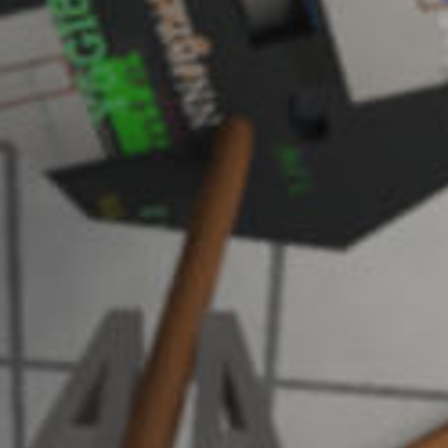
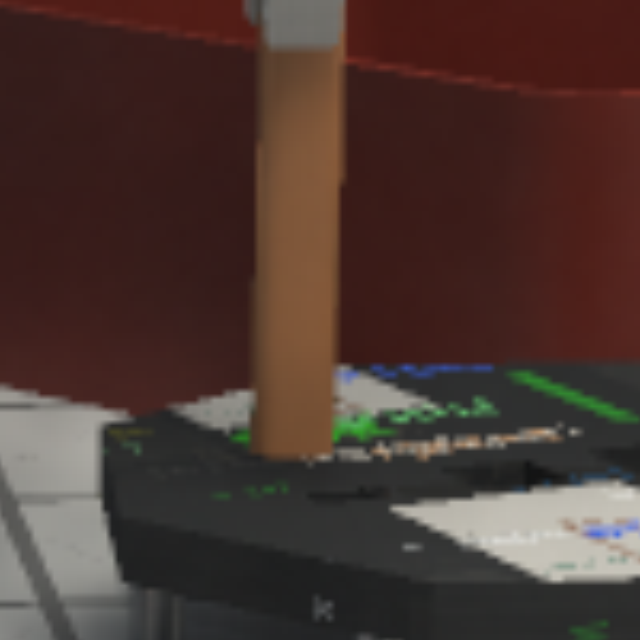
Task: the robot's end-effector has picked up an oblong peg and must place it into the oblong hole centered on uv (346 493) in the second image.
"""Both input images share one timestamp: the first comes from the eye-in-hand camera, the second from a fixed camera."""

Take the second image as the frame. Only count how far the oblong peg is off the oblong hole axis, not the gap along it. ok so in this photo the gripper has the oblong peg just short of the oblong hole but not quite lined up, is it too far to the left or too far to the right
too far to the left
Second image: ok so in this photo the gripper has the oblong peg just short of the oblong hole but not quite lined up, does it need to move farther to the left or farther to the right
farther to the right
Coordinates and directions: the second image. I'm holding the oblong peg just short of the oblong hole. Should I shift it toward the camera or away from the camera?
I should shift it toward the camera.
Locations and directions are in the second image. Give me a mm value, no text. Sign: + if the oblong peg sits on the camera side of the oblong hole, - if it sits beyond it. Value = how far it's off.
-8.9
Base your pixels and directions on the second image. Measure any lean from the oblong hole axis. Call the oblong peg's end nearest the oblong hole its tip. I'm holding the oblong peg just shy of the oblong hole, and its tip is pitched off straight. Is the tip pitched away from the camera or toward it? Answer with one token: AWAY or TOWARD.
TOWARD
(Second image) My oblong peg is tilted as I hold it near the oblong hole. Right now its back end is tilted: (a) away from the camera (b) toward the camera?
a
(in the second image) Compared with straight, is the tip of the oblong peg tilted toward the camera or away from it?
The tip is tilted 5° toward the camera.
